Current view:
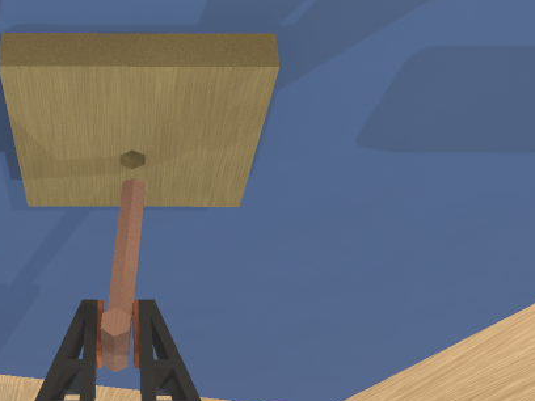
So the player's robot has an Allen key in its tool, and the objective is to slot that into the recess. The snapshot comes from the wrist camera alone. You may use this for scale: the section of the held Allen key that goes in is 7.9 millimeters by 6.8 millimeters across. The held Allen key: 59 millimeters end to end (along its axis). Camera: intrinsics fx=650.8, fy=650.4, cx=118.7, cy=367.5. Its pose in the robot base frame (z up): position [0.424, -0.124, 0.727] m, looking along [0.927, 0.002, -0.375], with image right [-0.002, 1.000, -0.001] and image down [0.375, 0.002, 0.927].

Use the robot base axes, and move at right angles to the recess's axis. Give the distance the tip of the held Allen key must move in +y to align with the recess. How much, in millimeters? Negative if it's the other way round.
0
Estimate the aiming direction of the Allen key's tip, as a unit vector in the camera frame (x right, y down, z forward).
[0.10, -0.92, 0.37]
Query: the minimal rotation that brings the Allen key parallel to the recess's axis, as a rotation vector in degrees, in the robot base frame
[-5, 0, 0]
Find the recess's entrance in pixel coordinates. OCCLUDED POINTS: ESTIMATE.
(132, 160)
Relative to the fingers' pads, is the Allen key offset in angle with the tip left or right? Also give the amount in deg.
Right, 5 deg
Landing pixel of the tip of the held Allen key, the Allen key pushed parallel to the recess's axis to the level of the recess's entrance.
(133, 164)
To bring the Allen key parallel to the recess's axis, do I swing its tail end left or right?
Right
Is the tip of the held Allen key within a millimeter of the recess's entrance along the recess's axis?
No
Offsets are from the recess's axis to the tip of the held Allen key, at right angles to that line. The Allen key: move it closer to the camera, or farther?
Closer
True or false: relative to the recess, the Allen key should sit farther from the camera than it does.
False
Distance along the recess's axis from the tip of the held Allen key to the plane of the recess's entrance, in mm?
8 mm
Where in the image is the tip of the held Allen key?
(133, 185)
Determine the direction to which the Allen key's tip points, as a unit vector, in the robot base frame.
[0.00, 0.10, -1.00]
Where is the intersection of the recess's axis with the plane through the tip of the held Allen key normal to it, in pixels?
(132, 181)
